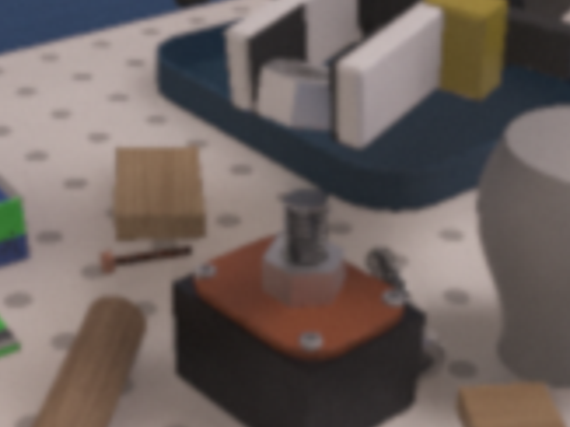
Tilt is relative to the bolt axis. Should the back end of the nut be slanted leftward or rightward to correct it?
It should be slanted leftward.

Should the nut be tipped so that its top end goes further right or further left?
left

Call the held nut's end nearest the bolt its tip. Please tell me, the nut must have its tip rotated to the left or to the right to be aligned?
To the right.

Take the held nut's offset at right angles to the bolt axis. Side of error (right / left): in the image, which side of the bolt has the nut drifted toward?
Left

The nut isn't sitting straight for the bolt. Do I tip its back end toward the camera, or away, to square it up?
Toward

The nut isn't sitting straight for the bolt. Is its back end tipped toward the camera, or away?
Away

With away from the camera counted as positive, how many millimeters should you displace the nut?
3 mm

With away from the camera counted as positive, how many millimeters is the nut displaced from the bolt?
-3 mm
